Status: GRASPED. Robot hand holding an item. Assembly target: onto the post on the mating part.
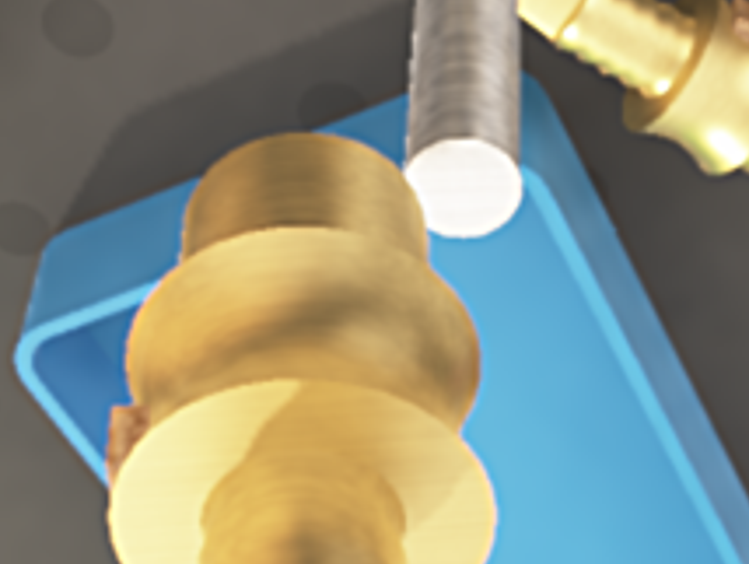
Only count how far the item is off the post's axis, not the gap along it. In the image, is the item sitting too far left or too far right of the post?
Left
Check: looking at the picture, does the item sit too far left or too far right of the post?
Too far left
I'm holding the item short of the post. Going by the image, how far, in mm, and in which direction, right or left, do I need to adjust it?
10.8 mm, right
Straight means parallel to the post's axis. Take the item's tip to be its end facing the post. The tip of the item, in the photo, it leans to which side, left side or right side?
left
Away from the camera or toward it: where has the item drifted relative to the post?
Toward it
